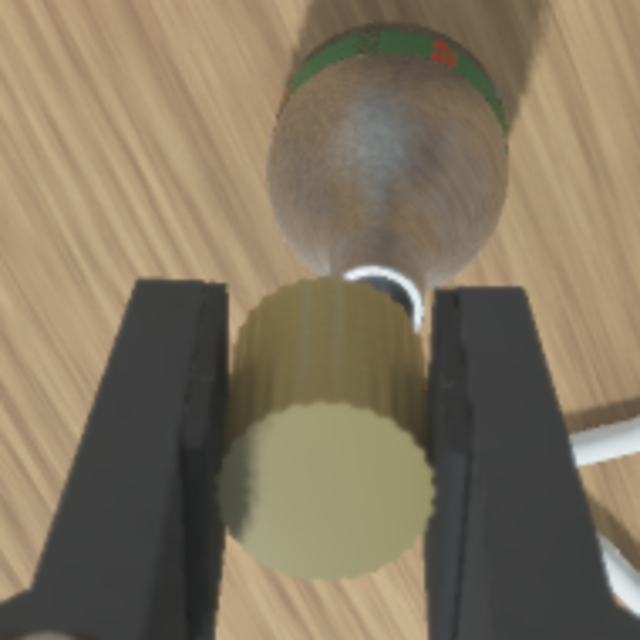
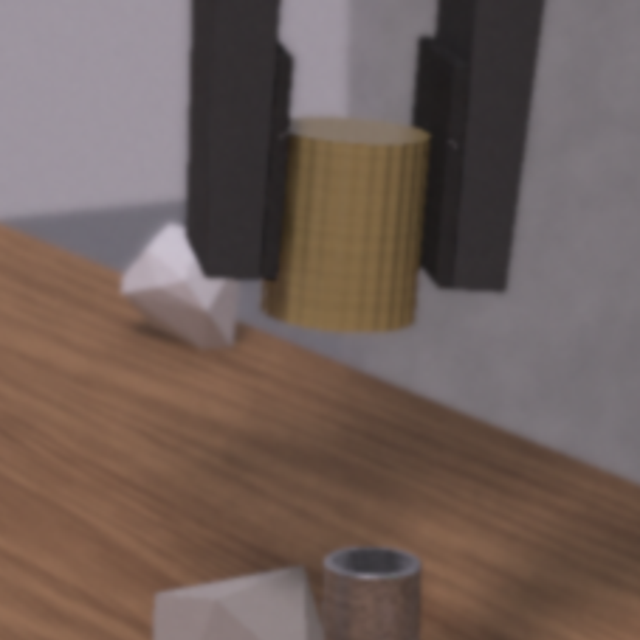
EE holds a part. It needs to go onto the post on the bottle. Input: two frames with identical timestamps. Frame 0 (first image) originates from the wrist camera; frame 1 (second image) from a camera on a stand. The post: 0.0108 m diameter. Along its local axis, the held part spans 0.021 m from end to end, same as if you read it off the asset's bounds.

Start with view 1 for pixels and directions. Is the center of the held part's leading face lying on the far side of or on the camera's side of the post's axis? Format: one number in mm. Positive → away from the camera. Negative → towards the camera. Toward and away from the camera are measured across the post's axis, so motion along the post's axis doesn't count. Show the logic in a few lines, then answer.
View 1: leading end at (328, 361), post at (373, 311)
View 2: leading end at (337, 314), post at (373, 561)
Let g be the gap along the axis, d the offset away from view 1's camera, and s the offset to the right in view 1
s ≈ -3.8 mm
In view 1 it looks 5.0 mm out along the axis: 0.48 g + 0.88 d + 0.02 s = 5.0
In view 2 it looks 27.3 mm out along the axis: 0.95 g - 0.31 d + 0.03 s = 27.3
Solving: g = 26.1 mm, d = -8.5 mm
So: -8.5
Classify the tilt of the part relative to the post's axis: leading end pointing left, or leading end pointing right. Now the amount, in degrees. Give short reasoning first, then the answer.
Leading end at (328, 361)
20 mm back along its center line: (325, 487)
If it were straight, that would be at (310, 486)
The difference has a component of 15.0 px right
At about 12.44 px/mm, that's 15.0 / 12.44 = 1.2 mm
Its rear end leans asin(1.2 / 20) = 3° that way, so its leading end points left
So: left, 3°
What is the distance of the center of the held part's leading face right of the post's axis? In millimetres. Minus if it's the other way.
-3.8
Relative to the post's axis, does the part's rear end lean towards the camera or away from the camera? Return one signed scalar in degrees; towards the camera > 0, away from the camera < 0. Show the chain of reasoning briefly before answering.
If it were straight, the part would be seen about 31° from end-on
It's seen about 30° from end-on
Its rear end leans 31 - 30 = 1° towards the camera, so its leading end points away from the camera
So: 1
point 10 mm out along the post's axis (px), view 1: (369, 358)
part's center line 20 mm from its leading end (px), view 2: (351, 139)
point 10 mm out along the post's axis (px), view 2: (374, 474)
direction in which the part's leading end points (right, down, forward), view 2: [-0.07, 0.99, 0.12]
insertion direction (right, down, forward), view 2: [-0.01, 0.99, 0.13]
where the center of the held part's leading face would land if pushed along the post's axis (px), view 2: (333, 537)
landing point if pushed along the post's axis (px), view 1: (346, 236)
